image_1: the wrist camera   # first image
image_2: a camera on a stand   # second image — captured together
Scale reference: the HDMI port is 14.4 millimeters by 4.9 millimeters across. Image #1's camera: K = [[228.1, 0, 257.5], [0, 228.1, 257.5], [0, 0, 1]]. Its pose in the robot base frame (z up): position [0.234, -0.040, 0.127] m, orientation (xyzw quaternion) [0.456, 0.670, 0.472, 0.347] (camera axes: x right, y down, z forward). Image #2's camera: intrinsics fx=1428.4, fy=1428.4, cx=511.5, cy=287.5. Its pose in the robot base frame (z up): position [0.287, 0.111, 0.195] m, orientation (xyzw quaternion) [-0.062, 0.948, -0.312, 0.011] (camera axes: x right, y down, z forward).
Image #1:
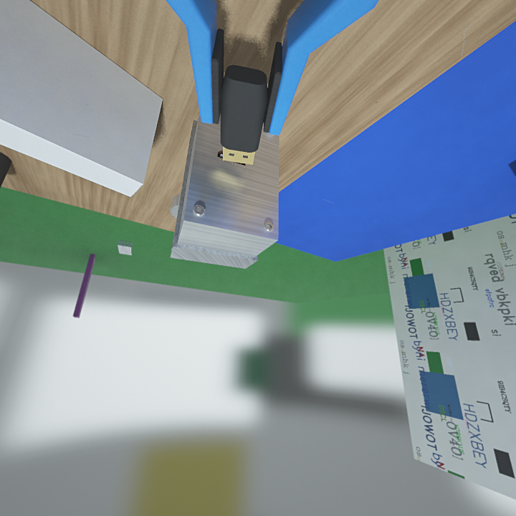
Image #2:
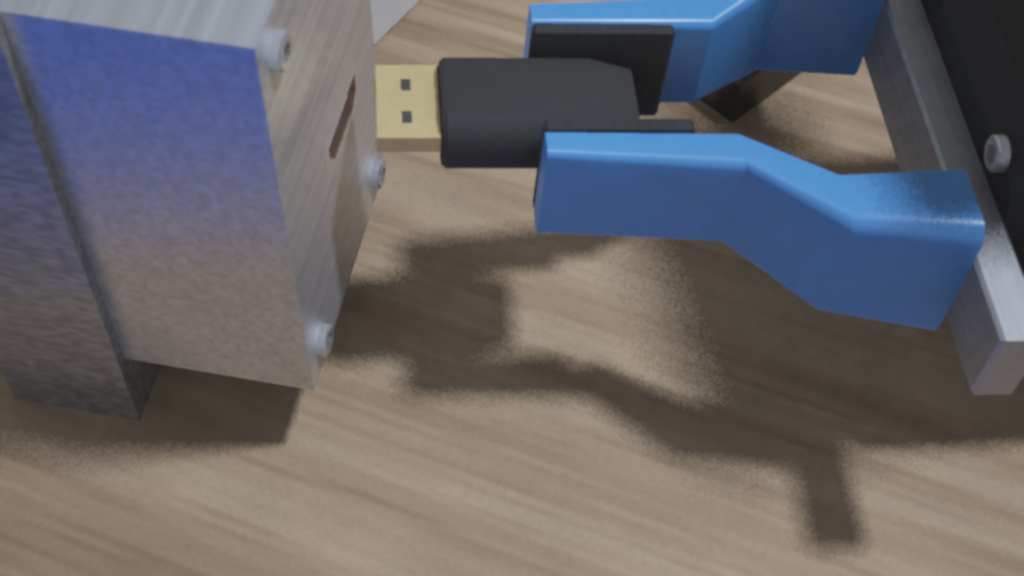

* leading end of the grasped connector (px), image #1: x=238, y=159
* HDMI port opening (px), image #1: x=232, y=157
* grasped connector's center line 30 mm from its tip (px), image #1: x=244, y=93
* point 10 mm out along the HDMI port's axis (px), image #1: x=238, y=142
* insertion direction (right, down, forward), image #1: [-0.40, 0.27, 0.87]
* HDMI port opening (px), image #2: x=342, y=121
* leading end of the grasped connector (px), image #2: x=374, y=112
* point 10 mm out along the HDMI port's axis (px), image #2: x=411, y=131
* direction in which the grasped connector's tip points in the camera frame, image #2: [-0.99, 0.01, -0.11]
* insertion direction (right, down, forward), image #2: [-0.98, -0.16, 0.09]
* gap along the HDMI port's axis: 5 mm
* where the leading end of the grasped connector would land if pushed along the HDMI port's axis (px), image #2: x=337, y=106
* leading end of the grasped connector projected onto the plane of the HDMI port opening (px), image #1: x=234, y=166

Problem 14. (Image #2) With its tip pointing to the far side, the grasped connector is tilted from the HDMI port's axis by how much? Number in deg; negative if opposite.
-13

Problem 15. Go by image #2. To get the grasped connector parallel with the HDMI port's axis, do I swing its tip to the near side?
no

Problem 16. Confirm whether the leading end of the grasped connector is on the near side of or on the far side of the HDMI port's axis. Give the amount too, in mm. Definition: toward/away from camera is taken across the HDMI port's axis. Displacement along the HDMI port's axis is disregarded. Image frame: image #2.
near side, 5 mm

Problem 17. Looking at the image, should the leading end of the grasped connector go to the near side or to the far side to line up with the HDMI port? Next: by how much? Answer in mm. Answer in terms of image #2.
far side, 5 mm

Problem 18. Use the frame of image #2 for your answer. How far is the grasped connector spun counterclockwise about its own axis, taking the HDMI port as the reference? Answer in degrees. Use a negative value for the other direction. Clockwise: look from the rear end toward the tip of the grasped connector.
-2
